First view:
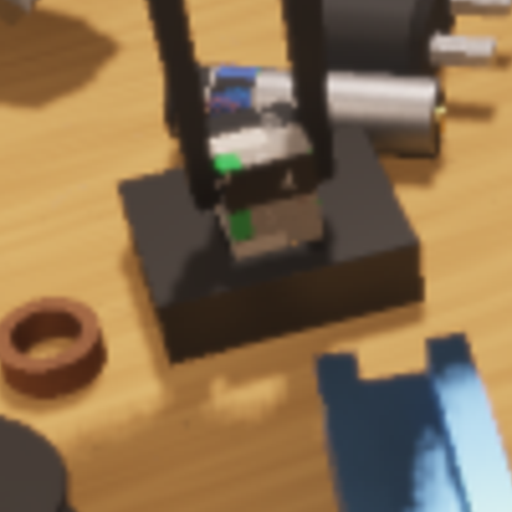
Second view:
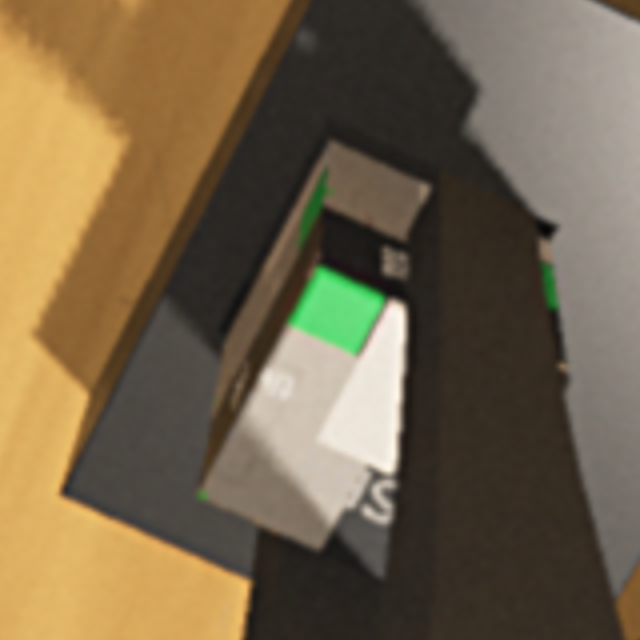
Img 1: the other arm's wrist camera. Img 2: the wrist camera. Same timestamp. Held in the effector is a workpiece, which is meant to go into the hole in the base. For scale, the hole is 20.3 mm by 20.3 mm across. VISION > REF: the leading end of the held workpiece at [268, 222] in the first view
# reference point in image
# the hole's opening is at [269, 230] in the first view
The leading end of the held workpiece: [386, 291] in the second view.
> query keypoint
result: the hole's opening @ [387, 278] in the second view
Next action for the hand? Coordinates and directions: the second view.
It's lined up and straight, so slide it straight in.
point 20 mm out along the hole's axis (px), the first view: [257, 151]
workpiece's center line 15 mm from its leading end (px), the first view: [259, 163]
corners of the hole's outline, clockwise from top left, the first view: [212, 213], [302, 191], [327, 247], [234, 270]
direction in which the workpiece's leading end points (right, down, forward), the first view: [0.05, 0.62, 0.79]
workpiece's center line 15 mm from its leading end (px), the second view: [383, 389]
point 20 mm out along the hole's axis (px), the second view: [382, 409]
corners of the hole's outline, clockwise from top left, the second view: [328, 116], [560, 225], [444, 436], [216, 331]
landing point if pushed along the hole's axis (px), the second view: [387, 279]
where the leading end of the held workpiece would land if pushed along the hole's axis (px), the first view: [269, 230]
